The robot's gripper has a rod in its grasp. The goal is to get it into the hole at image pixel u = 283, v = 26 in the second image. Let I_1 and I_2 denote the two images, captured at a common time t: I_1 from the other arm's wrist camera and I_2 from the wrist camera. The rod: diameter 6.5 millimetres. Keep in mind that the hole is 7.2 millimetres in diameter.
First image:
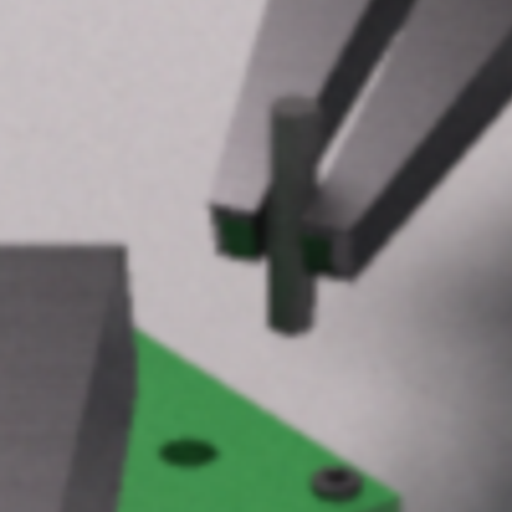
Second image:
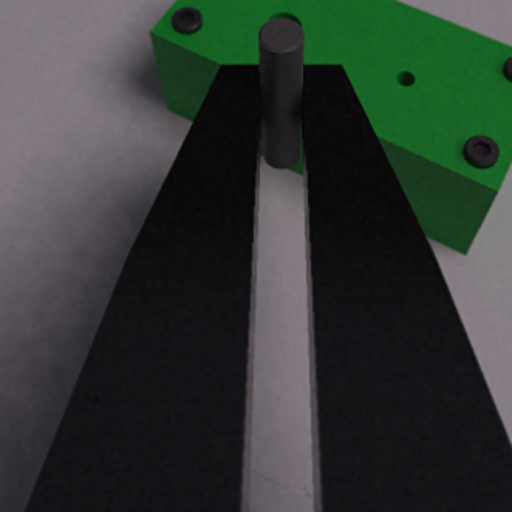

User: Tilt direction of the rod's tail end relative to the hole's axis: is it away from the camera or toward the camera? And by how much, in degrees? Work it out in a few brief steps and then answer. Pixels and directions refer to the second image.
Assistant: If it were straight, the rod would be seen about 30° from end-on
It's seen about 33° from end-on
Its tail end leans 33 - 30 = 3° away from the camera, so its bottom points toward the camera
So: Away, 3 deg

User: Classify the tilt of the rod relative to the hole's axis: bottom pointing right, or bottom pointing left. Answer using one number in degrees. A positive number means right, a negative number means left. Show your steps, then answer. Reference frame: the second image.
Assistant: Bottom at [281, 154]
30 mm back along its center line: [281, 40]
If it were straight, that would be at [281, 47]
The difference has a component of 0.4 px left
At about 7.07 px/mm, that's 0.4 / 7.07 = 0.1 mm
Its tail end leans asin(0.1 / 30) = 0° that way
So: 0

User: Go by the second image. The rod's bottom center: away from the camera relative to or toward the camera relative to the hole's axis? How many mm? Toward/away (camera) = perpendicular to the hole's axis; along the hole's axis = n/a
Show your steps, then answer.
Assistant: The second image: bottom at [281, 154], hole at [283, 26]
The first image: bottom at [290, 326], hole at [188, 453]
Let g be the gap along the axis, d the offset away from the second image's camera, and s the offset to the right in the second image
s ≈ -0.3 mm
In the second image it looks -22.3 mm out along the axis: 0.64 g + 0.76 d = -22.3
In the first image it looks 16.7 mm out along the axis: 0.87 g - 0.46 d + 0.2 s = 16.7
Solving: g = 2.6 mm, d = -31.5 mm
So: Toward, 31.5 mm
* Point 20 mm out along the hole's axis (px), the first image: [191, 304]
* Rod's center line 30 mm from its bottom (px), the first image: [295, 116]
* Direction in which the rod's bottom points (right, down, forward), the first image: [-0.06, 0.86, 0.50]
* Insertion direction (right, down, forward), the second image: [0.00, 0.56, 0.83]
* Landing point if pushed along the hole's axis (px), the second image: [281, 162]
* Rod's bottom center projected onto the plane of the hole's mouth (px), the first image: [289, 344]

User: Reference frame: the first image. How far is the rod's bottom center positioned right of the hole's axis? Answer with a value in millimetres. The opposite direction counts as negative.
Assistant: 12.3

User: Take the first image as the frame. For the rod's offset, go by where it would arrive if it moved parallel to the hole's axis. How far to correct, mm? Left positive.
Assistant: 12.3 mm
